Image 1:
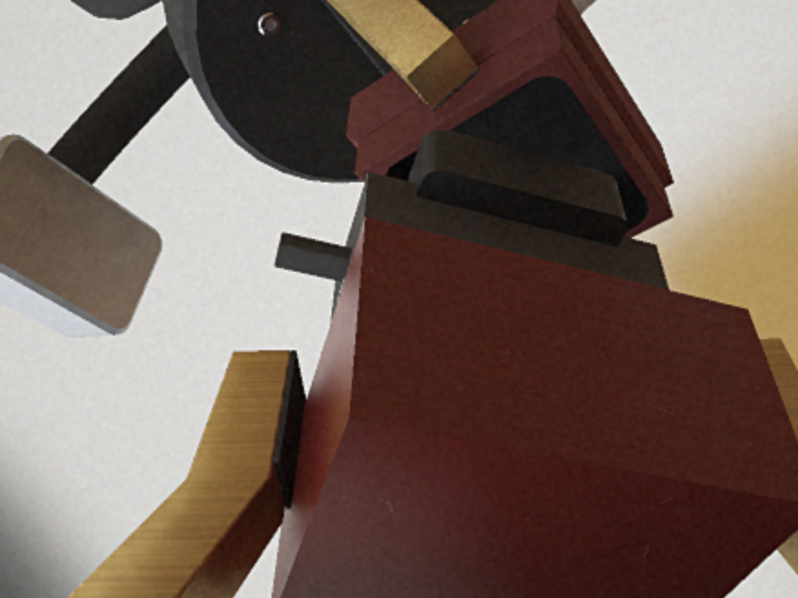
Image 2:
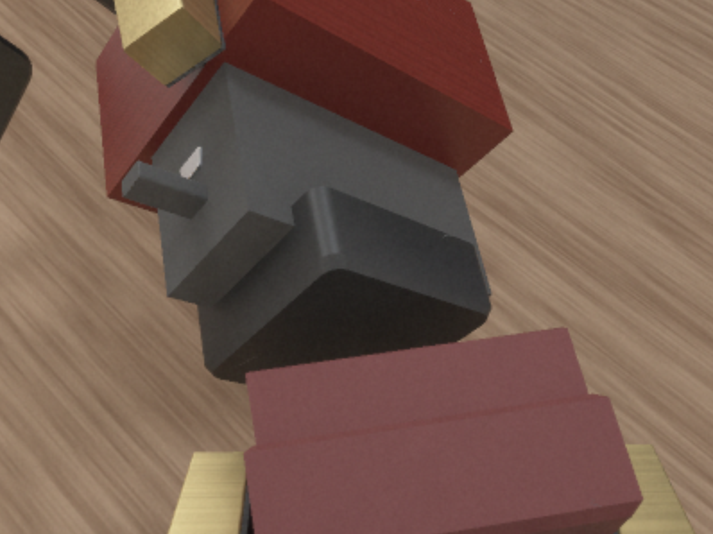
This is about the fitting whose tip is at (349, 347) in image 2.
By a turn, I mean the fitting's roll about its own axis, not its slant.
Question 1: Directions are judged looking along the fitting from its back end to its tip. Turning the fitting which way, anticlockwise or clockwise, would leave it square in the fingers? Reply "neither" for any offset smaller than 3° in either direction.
Anticlockwise
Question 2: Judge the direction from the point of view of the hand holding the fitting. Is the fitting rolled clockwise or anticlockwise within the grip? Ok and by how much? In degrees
19.2° clockwise
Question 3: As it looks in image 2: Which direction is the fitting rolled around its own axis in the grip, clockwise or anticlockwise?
Anticlockwise
